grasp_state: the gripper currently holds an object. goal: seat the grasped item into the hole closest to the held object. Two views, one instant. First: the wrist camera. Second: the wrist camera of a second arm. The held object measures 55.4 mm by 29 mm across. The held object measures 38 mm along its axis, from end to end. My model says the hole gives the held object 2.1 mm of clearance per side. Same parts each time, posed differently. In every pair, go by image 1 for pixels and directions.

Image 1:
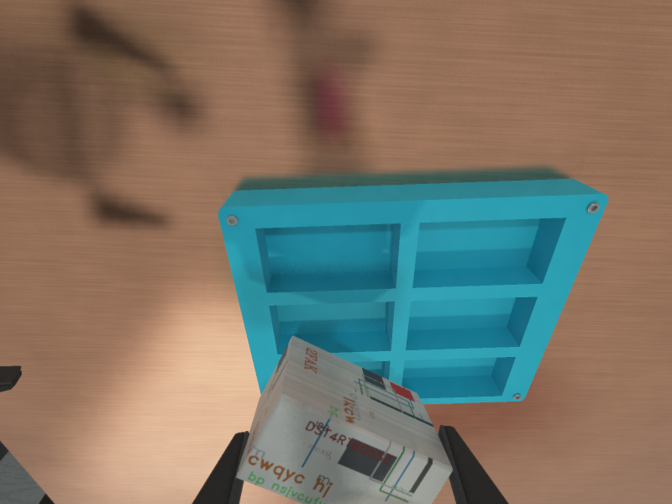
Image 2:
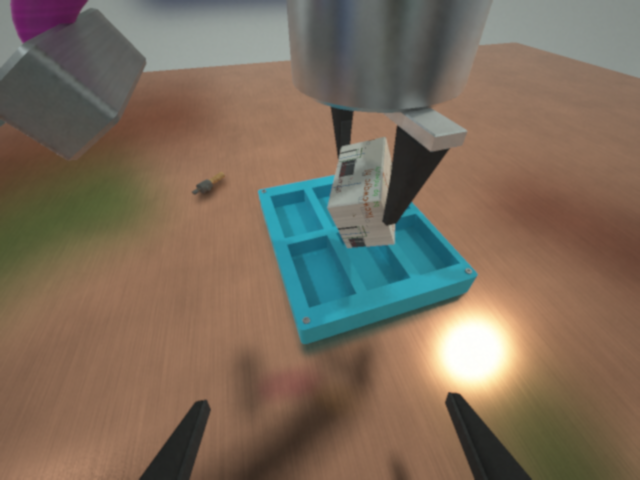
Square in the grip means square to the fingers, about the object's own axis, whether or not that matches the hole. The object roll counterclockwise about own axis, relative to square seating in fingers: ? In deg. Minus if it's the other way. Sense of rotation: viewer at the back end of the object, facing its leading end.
-30
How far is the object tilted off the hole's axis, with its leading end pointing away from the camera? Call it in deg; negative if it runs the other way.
+21
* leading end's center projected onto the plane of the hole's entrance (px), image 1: [337, 327]
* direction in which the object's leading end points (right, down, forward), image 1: [-0.05, -0.17, 0.98]

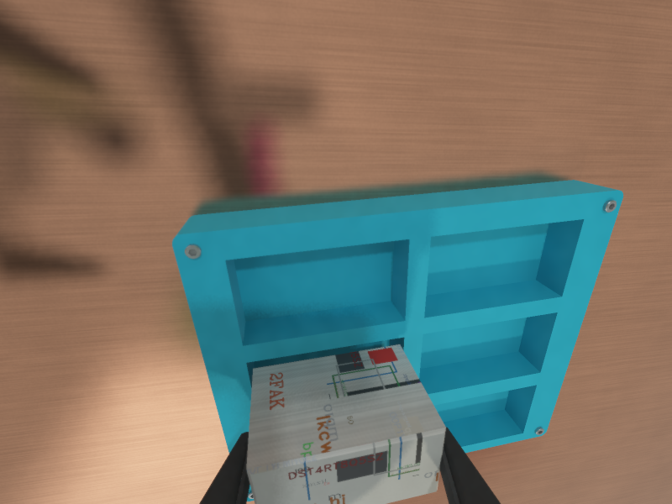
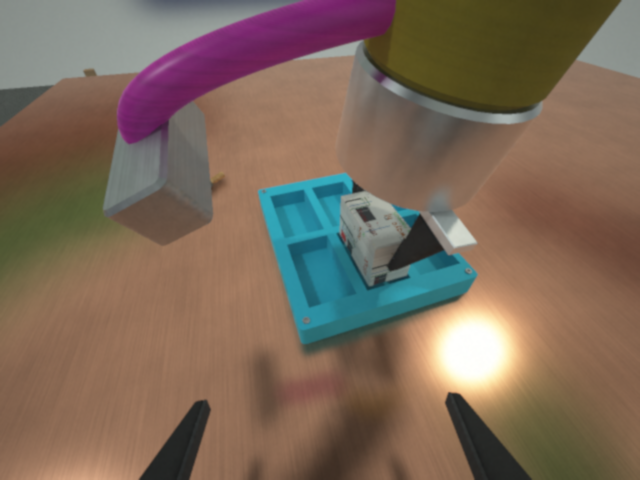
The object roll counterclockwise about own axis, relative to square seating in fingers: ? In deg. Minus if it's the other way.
+1
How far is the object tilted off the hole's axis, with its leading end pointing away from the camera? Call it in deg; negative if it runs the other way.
0
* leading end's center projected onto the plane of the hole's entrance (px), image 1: [330, 382]
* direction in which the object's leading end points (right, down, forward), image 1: [-0.18, -0.39, 0.90]

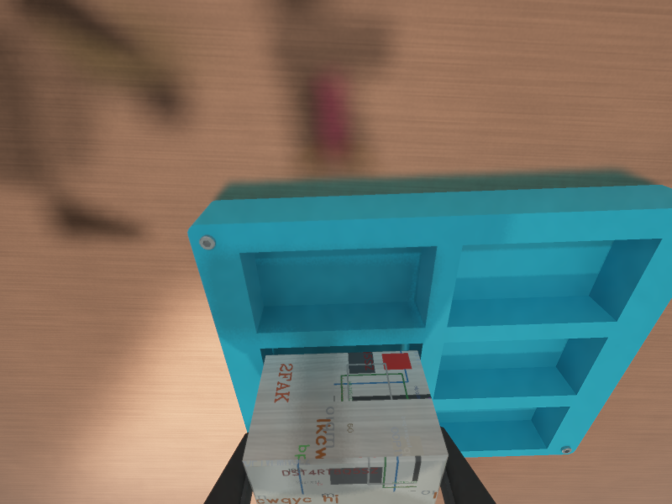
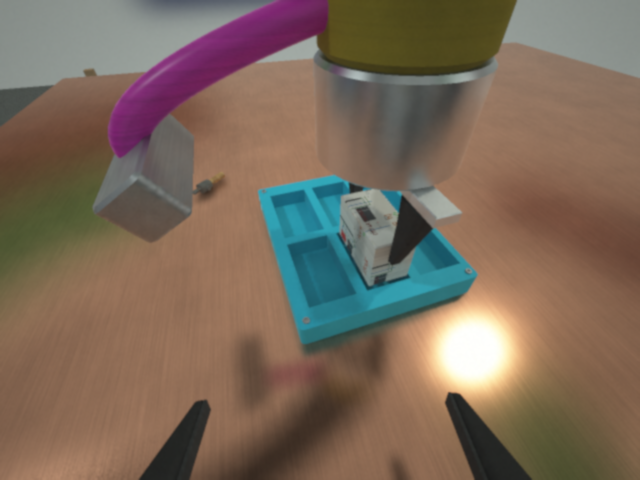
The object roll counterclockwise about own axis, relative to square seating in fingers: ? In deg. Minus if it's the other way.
0
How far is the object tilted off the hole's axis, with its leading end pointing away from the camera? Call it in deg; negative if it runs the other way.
0
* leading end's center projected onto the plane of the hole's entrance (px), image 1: [342, 376]
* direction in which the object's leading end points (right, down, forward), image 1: [-0.01, -0.51, 0.86]

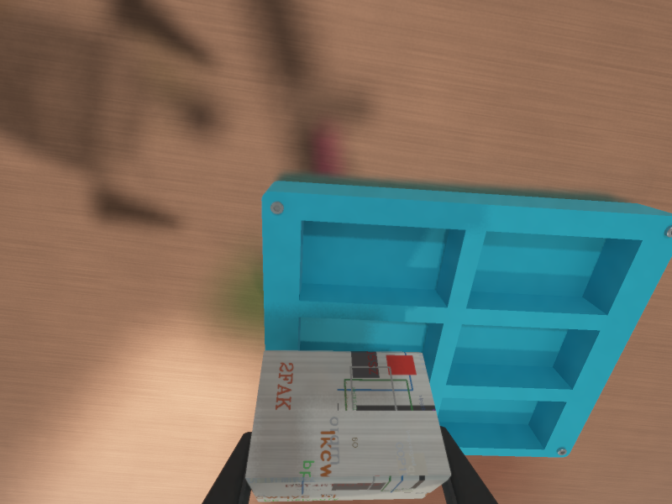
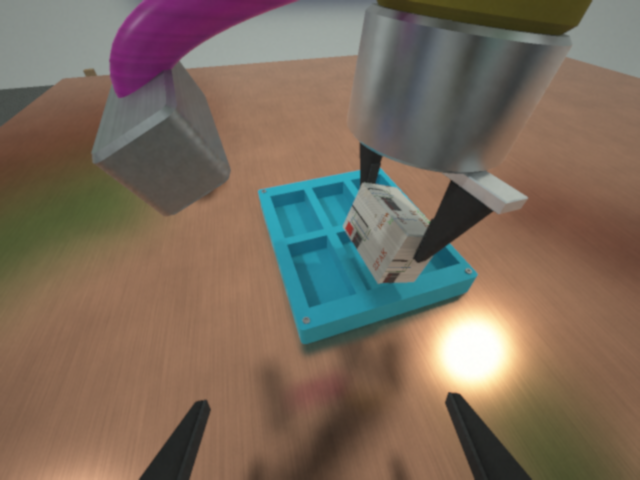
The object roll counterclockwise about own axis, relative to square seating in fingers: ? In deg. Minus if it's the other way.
-6
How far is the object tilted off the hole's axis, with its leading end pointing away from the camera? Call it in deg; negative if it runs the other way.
-21
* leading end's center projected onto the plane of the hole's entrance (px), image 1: [339, 344]
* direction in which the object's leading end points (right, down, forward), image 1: [-0.03, -0.70, 0.72]
